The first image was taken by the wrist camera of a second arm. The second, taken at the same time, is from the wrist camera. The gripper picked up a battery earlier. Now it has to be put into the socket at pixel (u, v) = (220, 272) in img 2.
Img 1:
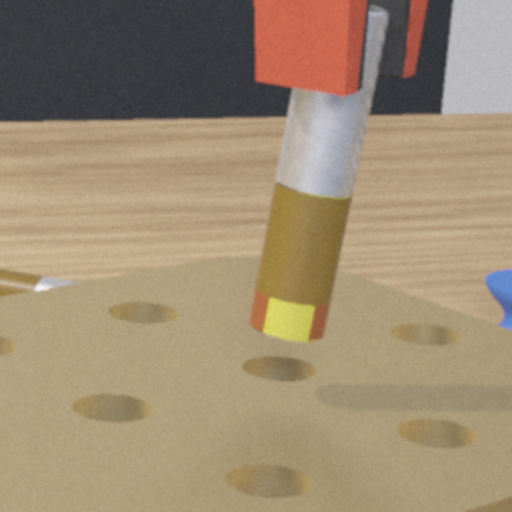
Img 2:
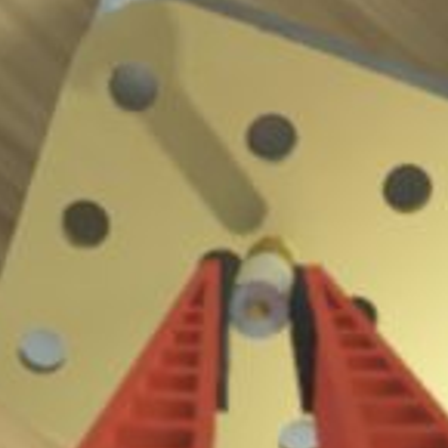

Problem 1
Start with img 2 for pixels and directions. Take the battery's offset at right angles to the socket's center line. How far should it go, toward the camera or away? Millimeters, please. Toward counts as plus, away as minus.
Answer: -4.7 mm
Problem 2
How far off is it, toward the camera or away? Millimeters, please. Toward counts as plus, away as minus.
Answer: +4.7 mm
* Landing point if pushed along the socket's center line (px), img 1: (280, 395)
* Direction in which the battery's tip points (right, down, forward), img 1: [-0.18, 0.91, 0.36]
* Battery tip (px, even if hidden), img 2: (271, 260)
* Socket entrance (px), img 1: (279, 368)
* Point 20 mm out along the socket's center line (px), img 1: (290, 232)
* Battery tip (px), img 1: (285, 331)
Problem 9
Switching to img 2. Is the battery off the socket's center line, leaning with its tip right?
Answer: Yes
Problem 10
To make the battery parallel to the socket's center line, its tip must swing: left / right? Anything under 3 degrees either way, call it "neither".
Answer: Left
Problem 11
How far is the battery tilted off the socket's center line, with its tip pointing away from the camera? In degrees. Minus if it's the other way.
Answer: 5
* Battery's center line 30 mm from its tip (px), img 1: (328, 112)
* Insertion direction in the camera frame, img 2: [0.04, -0.22, 0.97]
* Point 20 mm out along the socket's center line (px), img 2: (220, 301)
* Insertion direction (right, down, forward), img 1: [-0.06, 0.91, 0.40]
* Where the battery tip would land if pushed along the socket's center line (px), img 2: (269, 248)
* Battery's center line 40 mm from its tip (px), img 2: (260, 305)
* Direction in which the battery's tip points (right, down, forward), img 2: [0.13, -0.14, 0.98]
